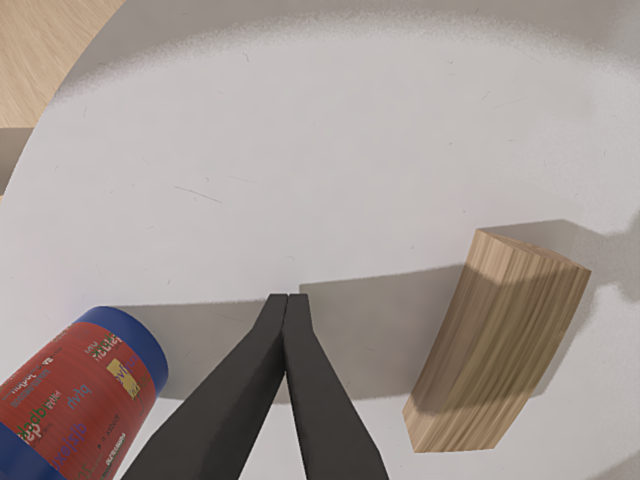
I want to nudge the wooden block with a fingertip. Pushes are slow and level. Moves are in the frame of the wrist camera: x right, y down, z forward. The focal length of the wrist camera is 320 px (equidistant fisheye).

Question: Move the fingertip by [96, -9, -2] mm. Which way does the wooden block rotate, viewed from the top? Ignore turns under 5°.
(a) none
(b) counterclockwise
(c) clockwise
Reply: c

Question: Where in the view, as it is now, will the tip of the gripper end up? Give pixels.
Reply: [537, 282]

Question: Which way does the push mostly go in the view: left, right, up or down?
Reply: right

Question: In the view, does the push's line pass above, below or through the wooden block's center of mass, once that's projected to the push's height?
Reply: Above it
